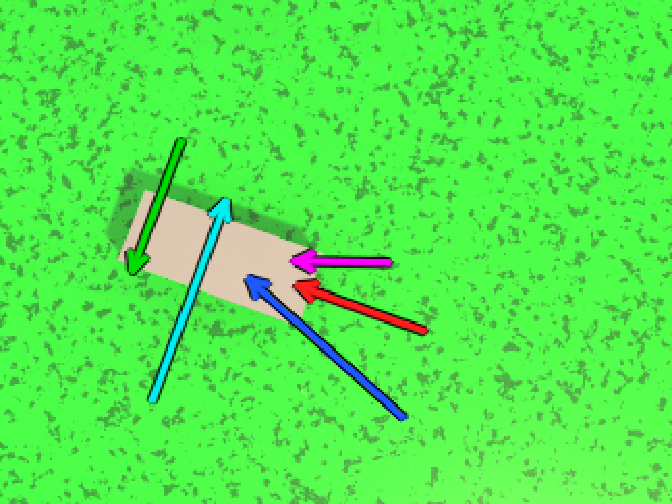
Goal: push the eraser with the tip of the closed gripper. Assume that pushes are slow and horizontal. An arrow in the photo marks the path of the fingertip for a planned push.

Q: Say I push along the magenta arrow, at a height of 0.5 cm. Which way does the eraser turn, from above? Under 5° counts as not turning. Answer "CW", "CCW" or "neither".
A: neither
